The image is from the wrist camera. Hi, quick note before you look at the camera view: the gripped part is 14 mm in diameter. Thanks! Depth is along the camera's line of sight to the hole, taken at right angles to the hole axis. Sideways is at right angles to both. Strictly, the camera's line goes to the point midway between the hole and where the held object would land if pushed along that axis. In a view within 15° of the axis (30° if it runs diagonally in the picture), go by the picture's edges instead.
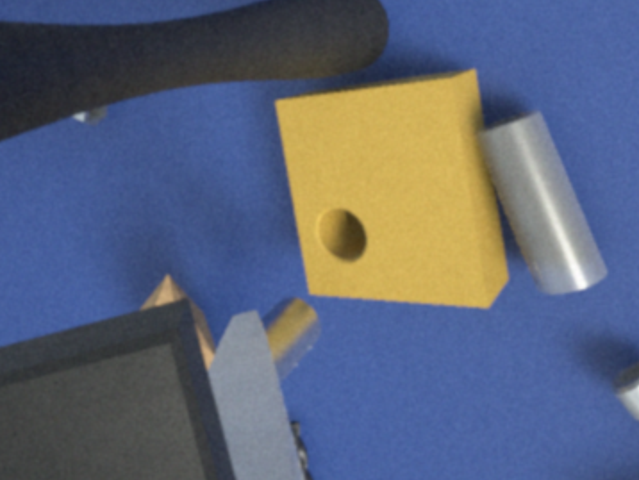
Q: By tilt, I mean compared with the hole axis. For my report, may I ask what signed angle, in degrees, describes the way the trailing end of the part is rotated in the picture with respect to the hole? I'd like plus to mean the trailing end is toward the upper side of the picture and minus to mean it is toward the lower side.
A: -6°
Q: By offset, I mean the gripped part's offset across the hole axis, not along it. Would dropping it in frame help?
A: No
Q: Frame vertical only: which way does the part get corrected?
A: Toward the top
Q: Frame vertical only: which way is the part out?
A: Toward the bottom
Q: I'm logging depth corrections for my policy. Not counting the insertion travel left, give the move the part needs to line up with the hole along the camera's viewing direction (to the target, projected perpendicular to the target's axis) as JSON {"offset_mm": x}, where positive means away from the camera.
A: {"offset_mm": -19.9}
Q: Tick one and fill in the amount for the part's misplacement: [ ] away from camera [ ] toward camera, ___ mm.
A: Away from camera, 19.9 mm
